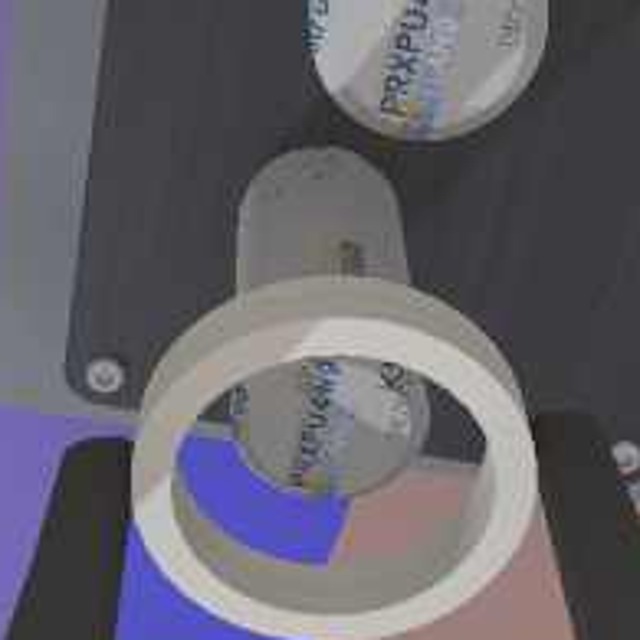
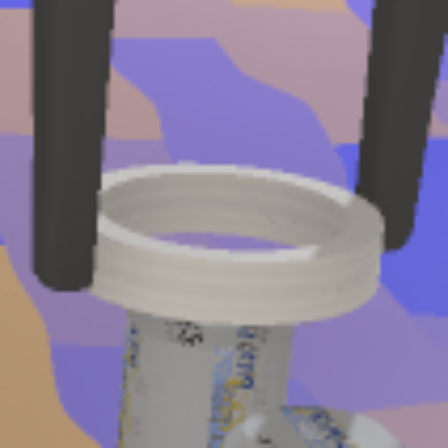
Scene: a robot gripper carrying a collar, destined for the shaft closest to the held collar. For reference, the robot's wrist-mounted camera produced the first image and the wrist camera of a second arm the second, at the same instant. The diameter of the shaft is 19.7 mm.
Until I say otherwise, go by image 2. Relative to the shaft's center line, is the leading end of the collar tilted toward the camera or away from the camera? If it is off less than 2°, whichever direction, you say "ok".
ok

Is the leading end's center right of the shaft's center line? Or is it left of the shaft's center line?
right

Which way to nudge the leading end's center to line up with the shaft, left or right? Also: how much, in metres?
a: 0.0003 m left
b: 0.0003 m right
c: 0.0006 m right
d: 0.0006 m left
d

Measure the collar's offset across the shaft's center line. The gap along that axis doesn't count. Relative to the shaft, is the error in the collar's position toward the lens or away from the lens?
Toward the lens

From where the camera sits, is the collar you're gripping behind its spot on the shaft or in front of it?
In front
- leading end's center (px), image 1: [331, 445]
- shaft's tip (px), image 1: [330, 431]
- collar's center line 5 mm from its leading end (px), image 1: [333, 476]
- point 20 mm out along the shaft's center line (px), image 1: [337, 559]
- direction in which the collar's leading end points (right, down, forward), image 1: [-0.01, -0.61, 0.79]
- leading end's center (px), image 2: [219, 272]
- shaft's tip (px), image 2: [211, 303]
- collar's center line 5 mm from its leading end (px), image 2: [222, 232]
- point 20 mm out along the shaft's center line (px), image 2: [224, 141]
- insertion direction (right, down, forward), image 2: [-0.04, 0.94, 0.35]
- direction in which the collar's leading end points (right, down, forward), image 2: [-0.04, 0.94, 0.34]
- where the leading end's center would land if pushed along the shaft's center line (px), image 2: [216, 306]
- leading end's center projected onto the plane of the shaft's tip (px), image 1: [330, 421]

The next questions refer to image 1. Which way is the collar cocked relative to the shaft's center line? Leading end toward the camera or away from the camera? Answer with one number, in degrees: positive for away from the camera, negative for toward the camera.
0

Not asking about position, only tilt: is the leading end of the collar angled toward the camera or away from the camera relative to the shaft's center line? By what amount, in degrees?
0°
